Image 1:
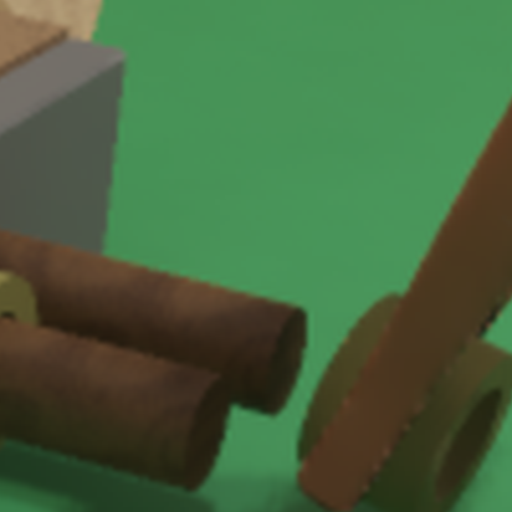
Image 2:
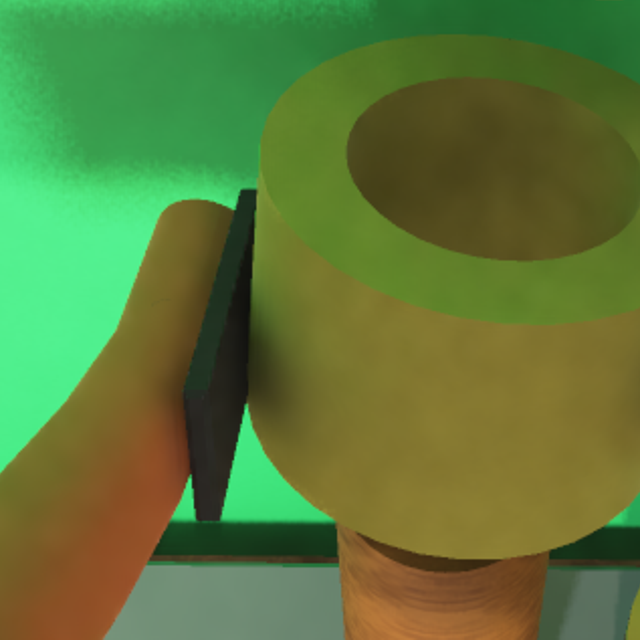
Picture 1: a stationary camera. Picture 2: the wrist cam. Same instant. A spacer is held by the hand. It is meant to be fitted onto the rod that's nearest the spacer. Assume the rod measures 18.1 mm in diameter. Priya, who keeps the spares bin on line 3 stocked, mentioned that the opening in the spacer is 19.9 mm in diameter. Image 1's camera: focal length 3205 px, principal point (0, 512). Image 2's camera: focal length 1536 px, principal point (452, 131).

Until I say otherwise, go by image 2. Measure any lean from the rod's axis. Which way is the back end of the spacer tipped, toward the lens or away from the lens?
Away from the lens
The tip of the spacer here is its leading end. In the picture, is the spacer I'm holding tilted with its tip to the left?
Yes
